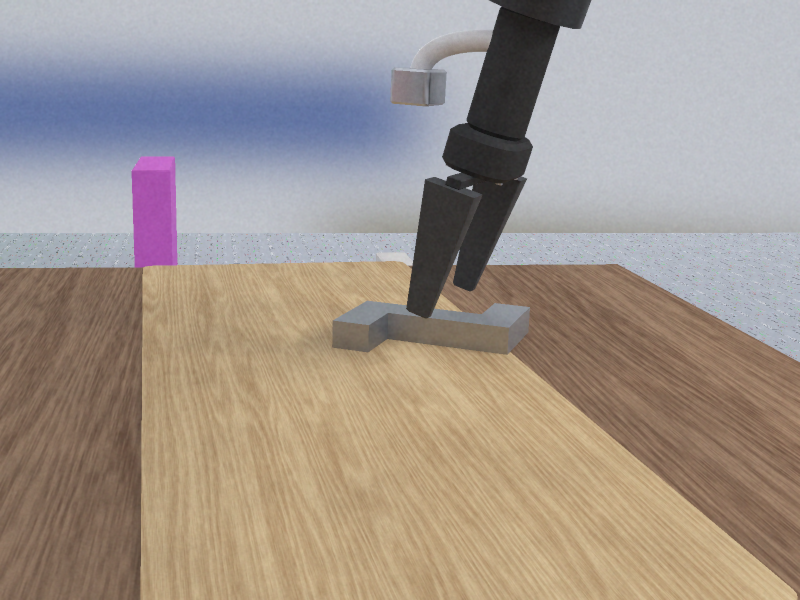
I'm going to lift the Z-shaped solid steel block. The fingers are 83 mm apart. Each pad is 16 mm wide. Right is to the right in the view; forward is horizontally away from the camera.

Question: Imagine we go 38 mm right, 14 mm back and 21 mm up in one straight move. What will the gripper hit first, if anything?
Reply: Nothing
